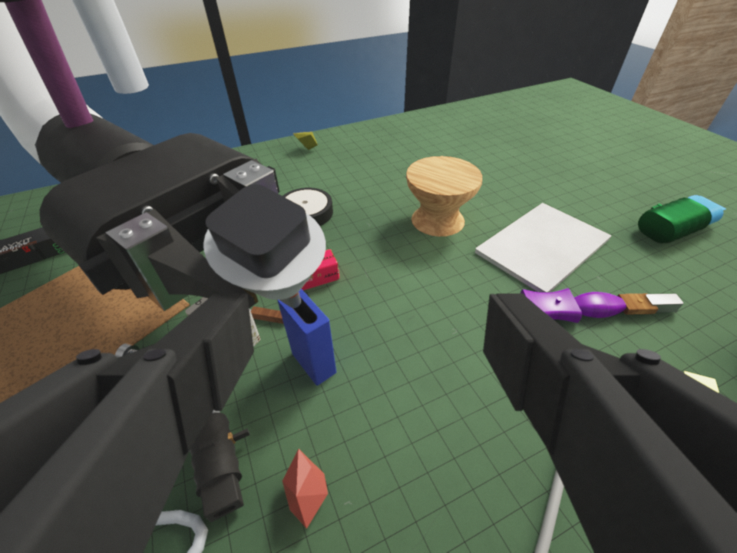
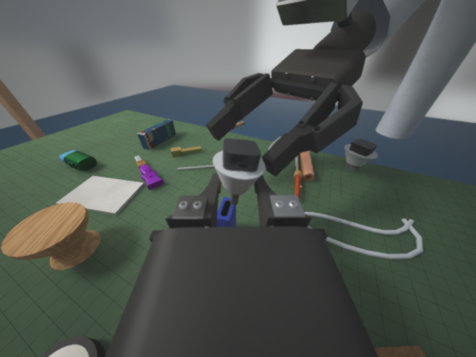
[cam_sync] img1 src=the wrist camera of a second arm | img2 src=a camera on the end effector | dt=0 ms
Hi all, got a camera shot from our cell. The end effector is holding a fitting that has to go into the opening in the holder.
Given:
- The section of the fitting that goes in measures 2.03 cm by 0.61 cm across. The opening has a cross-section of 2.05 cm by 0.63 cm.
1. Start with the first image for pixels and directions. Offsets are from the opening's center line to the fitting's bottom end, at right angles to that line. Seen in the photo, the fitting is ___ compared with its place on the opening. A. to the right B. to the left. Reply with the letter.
B
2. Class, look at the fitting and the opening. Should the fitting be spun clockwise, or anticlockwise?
clockwise
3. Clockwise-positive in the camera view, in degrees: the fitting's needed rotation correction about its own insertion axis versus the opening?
17°
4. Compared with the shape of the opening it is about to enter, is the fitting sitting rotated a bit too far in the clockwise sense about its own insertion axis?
No
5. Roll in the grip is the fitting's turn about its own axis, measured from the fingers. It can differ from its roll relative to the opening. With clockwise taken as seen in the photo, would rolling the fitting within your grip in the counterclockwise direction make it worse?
Yes
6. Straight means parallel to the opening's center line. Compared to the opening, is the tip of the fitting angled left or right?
Right.
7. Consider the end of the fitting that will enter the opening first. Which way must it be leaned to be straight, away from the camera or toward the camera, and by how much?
Toward the camera, 9°
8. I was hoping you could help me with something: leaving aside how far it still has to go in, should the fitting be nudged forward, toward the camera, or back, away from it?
back
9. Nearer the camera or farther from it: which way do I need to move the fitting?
Farther from it.
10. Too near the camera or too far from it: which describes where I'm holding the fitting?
Too near the camera.
